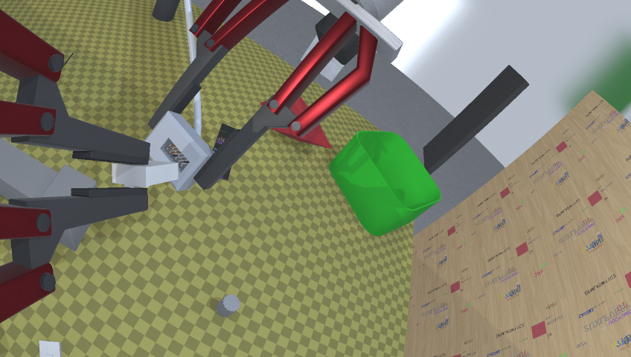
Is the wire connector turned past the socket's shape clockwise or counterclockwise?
counterclockwise

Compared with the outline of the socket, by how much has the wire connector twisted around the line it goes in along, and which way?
Anticlockwise, 41°.

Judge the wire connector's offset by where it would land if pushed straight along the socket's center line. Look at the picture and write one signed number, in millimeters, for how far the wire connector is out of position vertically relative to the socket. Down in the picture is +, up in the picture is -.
+7.0 mm

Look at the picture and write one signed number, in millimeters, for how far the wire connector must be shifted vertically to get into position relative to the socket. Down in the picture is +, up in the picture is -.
-7.0 mm

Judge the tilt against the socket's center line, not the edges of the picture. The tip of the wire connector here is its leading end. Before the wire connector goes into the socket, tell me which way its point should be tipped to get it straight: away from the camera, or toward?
Away

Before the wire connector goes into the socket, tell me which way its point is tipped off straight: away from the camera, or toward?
Toward

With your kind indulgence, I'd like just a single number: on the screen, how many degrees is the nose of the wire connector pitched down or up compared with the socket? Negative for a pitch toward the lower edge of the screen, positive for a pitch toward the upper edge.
+4°

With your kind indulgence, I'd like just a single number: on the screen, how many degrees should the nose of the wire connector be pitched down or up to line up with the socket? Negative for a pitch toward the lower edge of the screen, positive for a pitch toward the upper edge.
-4°

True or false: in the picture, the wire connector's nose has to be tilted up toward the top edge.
False

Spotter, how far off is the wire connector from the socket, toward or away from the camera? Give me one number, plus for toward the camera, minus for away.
+3.2 mm

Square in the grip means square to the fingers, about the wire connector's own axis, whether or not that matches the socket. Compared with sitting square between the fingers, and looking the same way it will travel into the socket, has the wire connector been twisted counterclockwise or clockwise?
clockwise

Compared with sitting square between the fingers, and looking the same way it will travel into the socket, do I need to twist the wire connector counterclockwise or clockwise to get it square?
counterclockwise

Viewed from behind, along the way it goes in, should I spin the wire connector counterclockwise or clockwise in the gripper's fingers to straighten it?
counterclockwise
